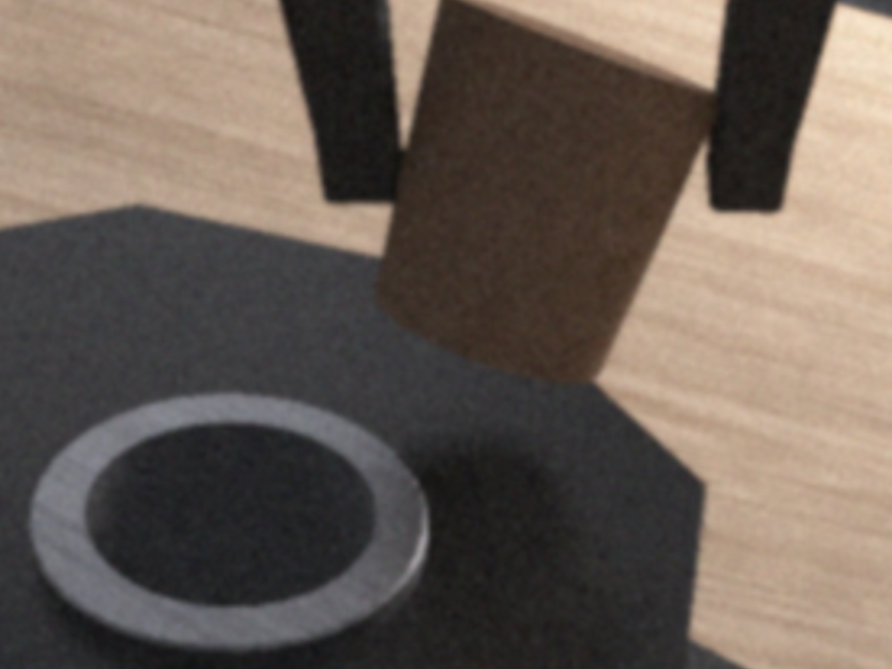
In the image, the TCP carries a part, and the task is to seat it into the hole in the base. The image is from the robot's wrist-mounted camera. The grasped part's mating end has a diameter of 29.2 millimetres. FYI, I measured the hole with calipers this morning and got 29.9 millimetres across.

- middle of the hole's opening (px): [234, 507]
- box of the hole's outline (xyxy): [84, 421, 377, 607]
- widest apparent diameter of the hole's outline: 292 px
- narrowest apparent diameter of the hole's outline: 186 px
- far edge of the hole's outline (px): [247, 421]
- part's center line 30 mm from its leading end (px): [578, 61]
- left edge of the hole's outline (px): [86, 497]
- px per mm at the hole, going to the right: 9.8
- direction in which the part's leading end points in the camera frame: [-0.33, 0.84, 0.42]
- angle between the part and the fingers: 34 deg
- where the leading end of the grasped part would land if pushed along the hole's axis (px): [478, 409]
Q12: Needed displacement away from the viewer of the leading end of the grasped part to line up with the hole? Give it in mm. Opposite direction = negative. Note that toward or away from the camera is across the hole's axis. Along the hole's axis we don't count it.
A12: -20.9
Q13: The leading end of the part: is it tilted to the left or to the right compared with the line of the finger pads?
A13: left
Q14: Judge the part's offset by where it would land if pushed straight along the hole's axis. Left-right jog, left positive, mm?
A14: 26.4 mm
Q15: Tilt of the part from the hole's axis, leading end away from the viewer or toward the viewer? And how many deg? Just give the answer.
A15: toward, 17 deg
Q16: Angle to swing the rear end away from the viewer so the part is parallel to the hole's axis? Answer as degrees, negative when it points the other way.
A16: -17
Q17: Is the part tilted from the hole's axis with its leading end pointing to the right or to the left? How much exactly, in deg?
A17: left, 12 deg
